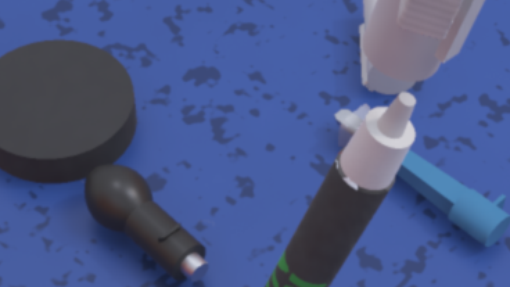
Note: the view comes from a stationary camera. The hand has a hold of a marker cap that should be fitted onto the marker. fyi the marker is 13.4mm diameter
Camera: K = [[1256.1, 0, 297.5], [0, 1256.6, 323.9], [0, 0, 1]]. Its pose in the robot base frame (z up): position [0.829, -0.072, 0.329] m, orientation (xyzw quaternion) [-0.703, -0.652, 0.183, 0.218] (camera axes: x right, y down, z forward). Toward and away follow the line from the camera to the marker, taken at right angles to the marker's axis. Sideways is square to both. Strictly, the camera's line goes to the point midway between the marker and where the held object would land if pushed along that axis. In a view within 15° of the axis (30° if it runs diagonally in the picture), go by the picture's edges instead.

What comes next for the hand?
Tilt the marker cap's tail end 4.0° right and 5.6° to the far side, pivoting on its leading end. Move the marker cap 6.3 mm right. Then push it straight on.
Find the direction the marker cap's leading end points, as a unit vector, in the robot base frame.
[-0.05, -0.20, -0.98]
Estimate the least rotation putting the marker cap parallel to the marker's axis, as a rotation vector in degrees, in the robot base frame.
[-6, -3, 1]
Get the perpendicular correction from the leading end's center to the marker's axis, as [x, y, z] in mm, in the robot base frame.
[2.6, 5.5, -1.8]
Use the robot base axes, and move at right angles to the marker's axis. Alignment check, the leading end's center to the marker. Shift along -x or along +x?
+x
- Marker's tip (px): [407, 99]
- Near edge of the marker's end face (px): [404, 104]
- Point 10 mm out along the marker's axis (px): [425, 67]
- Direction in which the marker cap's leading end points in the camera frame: [-0.23, 0.50, 0.84]
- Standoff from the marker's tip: 10.9 mm
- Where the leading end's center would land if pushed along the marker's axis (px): [381, 85]
